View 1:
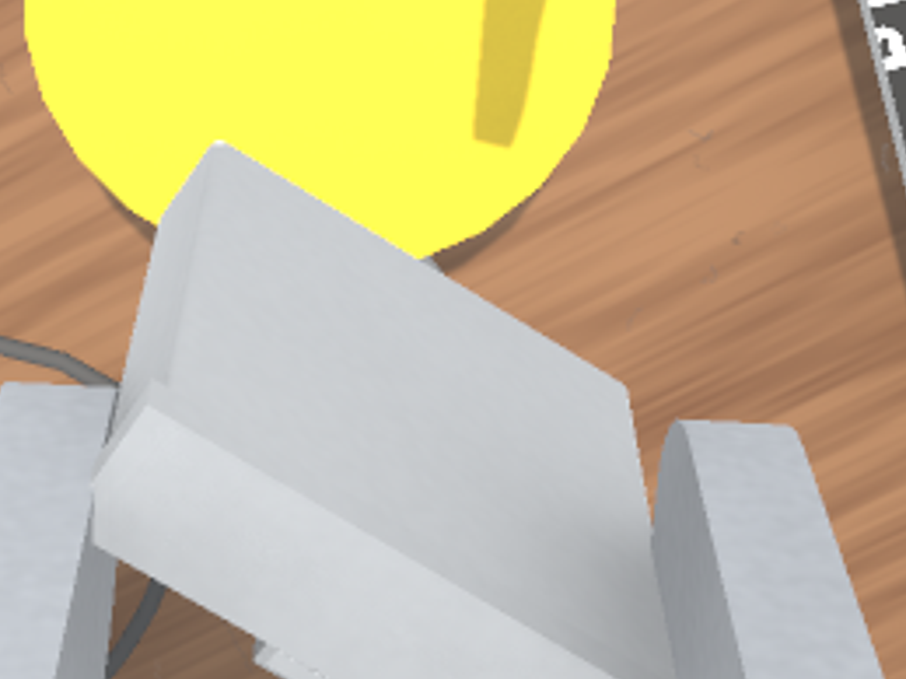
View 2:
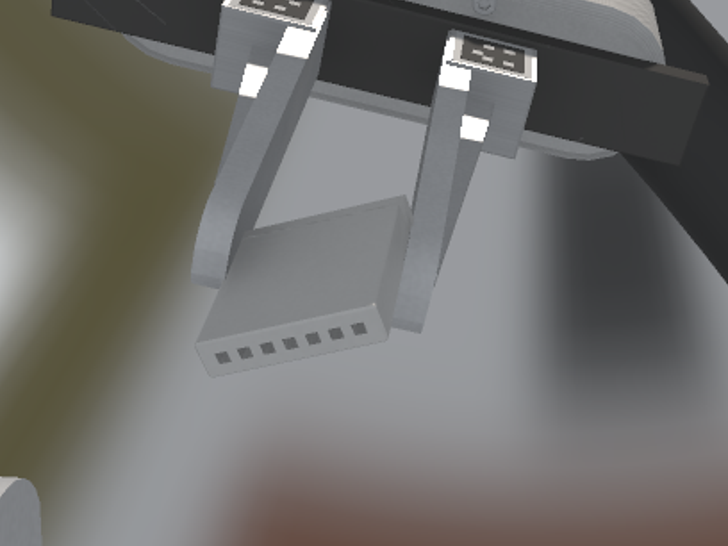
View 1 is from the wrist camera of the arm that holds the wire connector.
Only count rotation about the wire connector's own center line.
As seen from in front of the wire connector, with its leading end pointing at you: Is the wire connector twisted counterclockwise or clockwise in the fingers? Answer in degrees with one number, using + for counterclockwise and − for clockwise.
30
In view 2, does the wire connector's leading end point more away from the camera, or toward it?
Toward
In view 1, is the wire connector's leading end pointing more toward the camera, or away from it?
Away
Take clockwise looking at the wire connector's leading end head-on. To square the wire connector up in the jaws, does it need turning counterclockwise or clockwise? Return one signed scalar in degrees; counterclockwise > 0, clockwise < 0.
-30
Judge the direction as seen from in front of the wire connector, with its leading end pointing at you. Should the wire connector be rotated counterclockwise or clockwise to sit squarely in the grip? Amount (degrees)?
Clockwise, 30 degrees
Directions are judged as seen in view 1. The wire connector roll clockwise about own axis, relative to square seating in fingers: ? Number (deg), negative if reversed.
30
